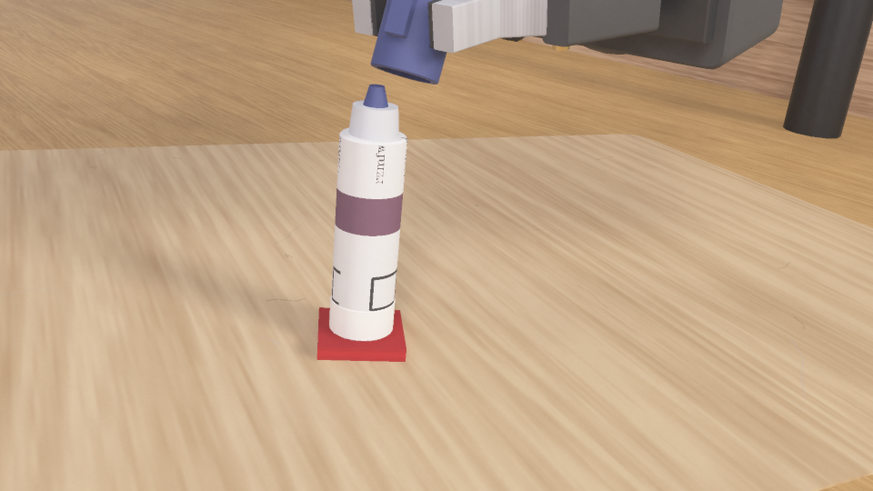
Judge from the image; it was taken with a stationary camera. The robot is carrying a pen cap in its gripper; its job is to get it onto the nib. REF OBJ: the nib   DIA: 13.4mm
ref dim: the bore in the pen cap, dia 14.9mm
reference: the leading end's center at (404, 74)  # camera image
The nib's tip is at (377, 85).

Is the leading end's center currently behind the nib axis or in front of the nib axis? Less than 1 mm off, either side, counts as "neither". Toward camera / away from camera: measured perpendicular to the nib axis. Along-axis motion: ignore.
Behind

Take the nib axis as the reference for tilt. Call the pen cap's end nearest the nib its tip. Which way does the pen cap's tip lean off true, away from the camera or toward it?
Toward

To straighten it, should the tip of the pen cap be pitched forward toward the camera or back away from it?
The tip should be pitched back away from the camera.

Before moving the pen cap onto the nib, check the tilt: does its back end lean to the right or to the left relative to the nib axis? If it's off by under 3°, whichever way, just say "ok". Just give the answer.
Right

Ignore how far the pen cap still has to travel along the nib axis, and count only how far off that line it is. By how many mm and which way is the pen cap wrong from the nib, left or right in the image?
6.9 mm right

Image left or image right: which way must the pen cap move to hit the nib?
Image left

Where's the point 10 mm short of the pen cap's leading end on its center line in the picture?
(414, 37)

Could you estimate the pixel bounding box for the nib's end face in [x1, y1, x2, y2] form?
[369, 84, 384, 87]

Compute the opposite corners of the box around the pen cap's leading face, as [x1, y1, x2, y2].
[370, 64, 438, 84]

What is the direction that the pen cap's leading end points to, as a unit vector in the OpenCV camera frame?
[-0.27, 0.96, 0.11]

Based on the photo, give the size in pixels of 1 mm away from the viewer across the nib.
0.7

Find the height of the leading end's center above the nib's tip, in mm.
3.1

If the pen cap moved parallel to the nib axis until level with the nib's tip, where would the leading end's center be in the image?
(403, 86)
